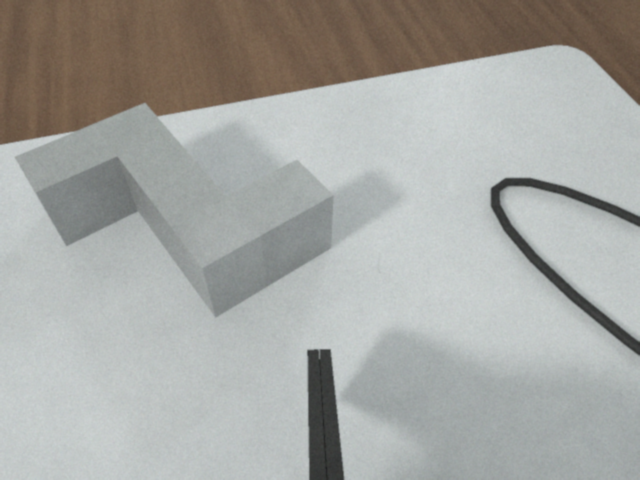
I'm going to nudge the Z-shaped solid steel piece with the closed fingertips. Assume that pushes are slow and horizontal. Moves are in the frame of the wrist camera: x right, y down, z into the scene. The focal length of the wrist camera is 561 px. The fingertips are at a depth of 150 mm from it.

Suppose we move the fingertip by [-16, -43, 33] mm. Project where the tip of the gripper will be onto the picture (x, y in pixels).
[270, 222]

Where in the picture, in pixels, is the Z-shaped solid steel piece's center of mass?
[178, 204]

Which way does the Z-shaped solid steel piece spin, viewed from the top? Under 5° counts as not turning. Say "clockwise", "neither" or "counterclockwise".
counterclockwise
